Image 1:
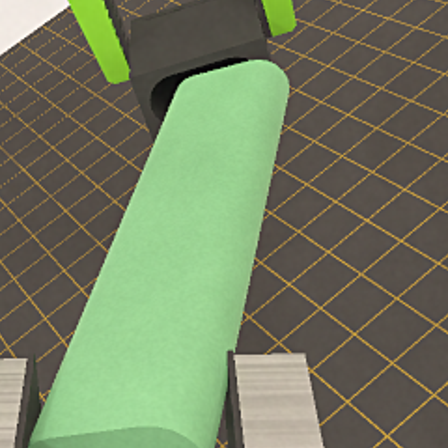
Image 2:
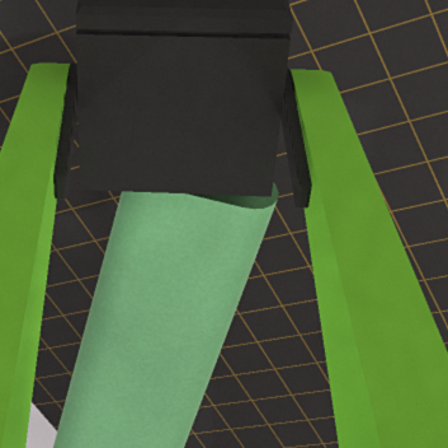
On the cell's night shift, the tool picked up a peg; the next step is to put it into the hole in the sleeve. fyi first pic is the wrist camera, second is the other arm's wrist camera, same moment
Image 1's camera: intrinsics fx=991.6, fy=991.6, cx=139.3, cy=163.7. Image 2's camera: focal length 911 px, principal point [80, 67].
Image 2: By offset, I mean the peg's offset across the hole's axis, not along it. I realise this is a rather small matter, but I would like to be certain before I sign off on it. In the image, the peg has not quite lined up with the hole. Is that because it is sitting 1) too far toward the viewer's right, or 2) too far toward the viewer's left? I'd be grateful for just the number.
1

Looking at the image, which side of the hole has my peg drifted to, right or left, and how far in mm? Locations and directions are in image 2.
Right, 5.9 mm

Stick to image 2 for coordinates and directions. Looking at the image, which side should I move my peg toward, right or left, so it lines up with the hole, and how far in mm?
Left, 5.9 mm

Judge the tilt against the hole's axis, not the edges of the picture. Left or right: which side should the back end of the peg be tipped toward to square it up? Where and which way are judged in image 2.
Right

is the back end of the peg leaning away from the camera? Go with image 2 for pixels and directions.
no
